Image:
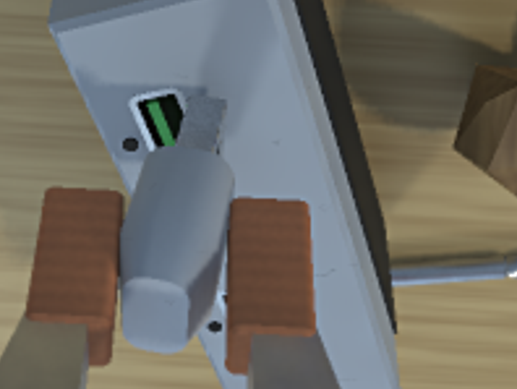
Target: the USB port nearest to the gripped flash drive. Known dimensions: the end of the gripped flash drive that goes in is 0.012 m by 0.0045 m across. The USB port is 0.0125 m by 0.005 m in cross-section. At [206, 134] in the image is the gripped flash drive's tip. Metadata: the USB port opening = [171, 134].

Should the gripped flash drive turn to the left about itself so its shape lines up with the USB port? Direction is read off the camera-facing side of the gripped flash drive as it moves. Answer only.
yes
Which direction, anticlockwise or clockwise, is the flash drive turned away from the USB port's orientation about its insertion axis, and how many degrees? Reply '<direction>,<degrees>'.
clockwise,20
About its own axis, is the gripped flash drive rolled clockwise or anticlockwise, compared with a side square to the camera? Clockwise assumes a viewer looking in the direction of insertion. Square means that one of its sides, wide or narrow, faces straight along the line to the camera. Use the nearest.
anticlockwise
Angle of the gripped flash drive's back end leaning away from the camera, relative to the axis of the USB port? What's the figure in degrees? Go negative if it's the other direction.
-1
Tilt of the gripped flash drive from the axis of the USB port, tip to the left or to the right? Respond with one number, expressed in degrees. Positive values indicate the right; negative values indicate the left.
9
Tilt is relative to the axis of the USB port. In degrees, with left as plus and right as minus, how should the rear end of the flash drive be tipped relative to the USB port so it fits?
-9°
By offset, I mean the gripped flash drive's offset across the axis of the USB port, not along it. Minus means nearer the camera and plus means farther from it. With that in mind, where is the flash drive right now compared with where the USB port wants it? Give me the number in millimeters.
-2.0 mm
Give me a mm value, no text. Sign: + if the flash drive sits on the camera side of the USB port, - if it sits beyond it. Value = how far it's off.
2.0
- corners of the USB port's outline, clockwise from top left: [135, 101], [175, 92], [205, 166], [167, 174]
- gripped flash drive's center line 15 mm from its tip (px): [182, 219]
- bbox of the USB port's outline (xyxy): [135, 92, 205, 174]
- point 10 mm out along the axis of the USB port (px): [167, 191]
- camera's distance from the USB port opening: 14.8 cm
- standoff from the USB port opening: 1.9 mm
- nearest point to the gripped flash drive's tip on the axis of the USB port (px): [170, 145]
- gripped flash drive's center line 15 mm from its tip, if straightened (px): [203, 223]
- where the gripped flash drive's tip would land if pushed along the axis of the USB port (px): [206, 124]
